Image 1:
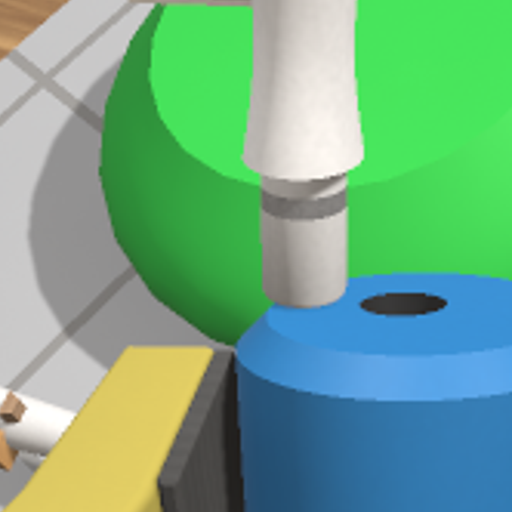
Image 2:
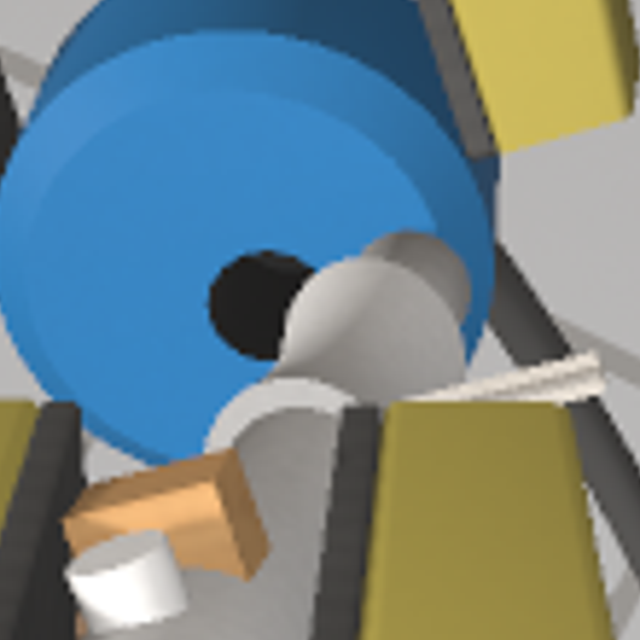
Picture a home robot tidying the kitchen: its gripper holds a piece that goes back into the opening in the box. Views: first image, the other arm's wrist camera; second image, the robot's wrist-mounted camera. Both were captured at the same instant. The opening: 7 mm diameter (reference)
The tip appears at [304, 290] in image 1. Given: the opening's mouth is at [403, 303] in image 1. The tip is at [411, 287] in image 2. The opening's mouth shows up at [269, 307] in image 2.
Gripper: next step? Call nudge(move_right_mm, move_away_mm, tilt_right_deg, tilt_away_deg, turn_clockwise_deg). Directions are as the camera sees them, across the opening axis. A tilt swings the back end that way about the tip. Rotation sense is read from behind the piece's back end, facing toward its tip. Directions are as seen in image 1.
nudge(7.9, -2.2, -1, 11, 0)
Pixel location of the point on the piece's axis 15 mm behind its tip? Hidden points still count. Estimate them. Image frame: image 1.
[303, 113]
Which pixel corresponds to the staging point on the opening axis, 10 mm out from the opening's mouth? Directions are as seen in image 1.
[401, 179]
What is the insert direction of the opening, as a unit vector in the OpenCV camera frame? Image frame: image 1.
[-0.02, 0.94, 0.34]
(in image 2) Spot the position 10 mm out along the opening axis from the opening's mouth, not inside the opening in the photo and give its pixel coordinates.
[252, 393]
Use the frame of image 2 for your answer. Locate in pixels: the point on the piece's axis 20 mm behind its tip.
[345, 410]
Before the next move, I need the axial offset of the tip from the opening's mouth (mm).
0.8
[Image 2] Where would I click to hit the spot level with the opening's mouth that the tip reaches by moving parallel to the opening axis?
[412, 281]
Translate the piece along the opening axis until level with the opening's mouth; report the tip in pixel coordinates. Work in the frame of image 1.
[304, 299]
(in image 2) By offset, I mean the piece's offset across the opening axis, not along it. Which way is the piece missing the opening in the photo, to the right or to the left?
It's missing it to the right.
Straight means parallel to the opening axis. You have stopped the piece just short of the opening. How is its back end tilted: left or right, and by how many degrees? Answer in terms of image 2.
Left, 8°
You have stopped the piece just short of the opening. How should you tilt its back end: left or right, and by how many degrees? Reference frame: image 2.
Right, 8°
